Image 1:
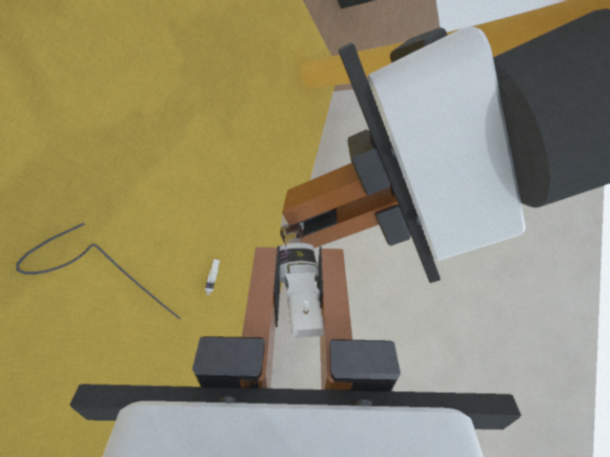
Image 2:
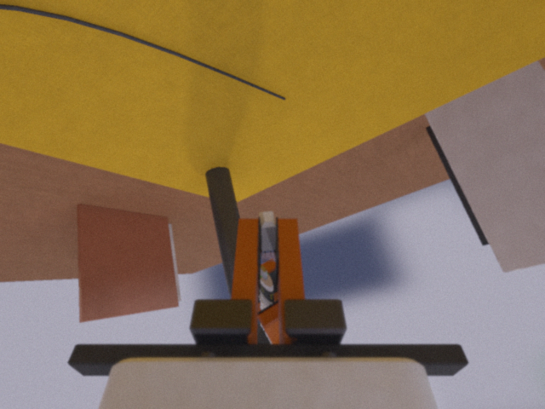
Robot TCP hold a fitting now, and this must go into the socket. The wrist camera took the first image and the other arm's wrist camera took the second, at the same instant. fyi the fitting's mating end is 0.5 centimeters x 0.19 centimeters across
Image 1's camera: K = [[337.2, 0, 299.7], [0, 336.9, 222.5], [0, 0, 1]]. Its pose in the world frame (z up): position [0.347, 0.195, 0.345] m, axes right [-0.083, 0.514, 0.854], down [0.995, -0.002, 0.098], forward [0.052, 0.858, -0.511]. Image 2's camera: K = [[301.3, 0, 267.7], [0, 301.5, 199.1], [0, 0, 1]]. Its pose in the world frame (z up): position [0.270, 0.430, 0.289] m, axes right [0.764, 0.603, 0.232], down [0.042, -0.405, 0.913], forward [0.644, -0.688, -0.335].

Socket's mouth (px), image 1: (291,236)
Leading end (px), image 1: (294,240)
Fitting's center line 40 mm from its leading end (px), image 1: (304,309)
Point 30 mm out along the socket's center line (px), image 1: (289,279)
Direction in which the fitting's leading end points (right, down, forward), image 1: [-0.10, -0.52, 0.85]
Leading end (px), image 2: (263,268)
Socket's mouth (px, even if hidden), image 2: (267,254)
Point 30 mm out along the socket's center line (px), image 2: (268,290)
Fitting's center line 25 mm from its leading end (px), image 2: (267,301)
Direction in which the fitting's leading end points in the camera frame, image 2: [-0.08, -0.81, -0.57]
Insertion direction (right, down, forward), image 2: [-0.01, -0.76, -0.65]
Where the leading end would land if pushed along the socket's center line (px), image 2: (263,258)
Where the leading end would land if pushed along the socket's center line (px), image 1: (294,230)
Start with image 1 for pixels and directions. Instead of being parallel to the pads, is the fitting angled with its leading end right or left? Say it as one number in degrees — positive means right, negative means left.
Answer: -7
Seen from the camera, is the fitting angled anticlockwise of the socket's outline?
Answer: No
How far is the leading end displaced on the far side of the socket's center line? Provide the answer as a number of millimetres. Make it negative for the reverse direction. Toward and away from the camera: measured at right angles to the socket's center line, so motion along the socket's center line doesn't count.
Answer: -3
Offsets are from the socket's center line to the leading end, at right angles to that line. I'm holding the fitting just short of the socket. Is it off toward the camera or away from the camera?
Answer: It's off toward the camera.
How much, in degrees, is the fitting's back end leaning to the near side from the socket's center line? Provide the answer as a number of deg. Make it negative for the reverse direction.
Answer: -1
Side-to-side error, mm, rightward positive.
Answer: 1 mm
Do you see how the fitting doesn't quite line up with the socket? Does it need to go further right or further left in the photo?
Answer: It needs to go further left.
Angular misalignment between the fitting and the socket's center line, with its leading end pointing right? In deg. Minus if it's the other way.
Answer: -7
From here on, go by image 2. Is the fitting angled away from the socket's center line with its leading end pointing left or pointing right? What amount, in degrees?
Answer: Left, 4 degrees
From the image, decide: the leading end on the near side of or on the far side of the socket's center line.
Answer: Near side
